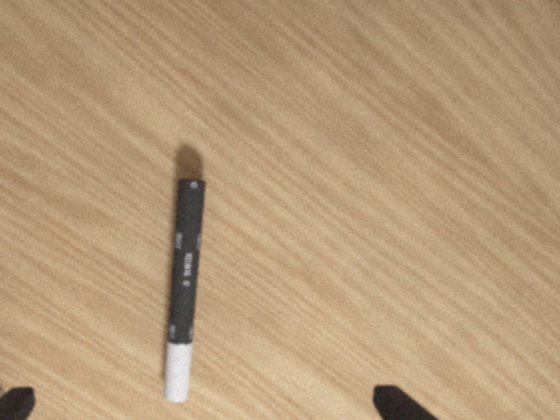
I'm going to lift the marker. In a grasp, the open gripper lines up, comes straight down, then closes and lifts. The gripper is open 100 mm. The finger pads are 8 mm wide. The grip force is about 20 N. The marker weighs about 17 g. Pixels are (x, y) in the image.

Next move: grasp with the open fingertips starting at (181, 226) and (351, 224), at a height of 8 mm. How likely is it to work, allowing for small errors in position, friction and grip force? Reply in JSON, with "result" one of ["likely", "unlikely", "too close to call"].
{"result": "unlikely"}
